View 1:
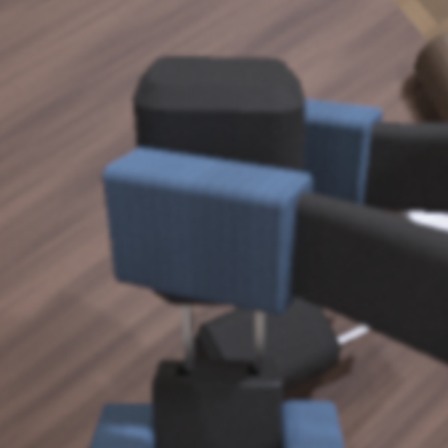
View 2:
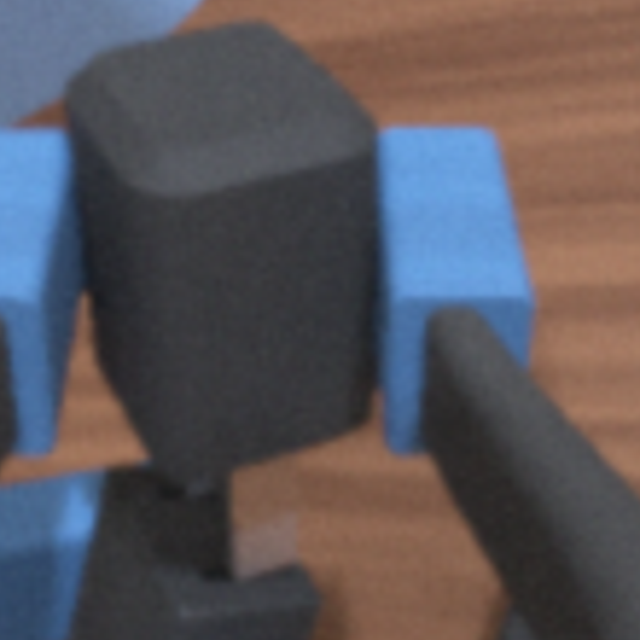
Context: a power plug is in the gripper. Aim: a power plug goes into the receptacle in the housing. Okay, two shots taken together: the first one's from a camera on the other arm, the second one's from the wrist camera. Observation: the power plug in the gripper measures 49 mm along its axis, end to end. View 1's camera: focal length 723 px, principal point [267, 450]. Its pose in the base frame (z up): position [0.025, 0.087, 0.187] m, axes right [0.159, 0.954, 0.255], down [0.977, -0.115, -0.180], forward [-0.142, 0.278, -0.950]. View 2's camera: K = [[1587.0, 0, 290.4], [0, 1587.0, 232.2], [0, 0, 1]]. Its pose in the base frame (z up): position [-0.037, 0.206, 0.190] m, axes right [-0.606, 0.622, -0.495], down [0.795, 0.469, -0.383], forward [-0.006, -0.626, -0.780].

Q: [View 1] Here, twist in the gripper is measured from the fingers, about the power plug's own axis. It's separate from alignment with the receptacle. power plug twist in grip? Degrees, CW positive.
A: -24°
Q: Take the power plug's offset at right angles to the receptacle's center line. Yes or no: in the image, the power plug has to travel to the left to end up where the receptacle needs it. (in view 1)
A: Yes
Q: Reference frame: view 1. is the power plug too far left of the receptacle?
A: no
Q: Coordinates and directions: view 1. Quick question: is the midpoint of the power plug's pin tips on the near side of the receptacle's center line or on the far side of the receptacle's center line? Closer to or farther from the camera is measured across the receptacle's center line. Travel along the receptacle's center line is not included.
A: Far side
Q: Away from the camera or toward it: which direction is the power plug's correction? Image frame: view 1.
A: Toward the camera.
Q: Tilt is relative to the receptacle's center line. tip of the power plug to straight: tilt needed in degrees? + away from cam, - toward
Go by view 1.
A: -17°
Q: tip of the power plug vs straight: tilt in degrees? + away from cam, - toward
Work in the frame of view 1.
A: +17°
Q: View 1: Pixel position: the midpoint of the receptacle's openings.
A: [217, 370]
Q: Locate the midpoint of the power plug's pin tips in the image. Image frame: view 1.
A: [224, 361]
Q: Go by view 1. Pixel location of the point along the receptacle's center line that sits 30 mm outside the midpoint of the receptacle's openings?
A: [214, 197]
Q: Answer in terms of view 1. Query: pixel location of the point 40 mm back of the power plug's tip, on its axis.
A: [220, 137]
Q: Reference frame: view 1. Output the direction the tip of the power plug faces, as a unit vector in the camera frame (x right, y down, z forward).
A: [-0.03, 0.76, 0.64]
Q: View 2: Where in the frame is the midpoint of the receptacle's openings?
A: [211, 528]
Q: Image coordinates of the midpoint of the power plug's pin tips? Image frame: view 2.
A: [239, 526]
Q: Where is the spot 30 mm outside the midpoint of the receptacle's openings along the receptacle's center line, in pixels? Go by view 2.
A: [283, 264]
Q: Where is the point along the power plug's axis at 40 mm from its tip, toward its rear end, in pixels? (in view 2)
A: [221, 177]
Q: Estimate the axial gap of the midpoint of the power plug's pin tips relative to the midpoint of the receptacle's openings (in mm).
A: 0.9 mm
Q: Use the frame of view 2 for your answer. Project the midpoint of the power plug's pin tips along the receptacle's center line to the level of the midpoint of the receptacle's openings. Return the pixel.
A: [237, 534]
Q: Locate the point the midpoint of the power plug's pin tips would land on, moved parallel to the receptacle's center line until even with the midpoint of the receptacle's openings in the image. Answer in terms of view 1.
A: [224, 366]
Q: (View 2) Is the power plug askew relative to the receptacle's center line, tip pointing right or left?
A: Right
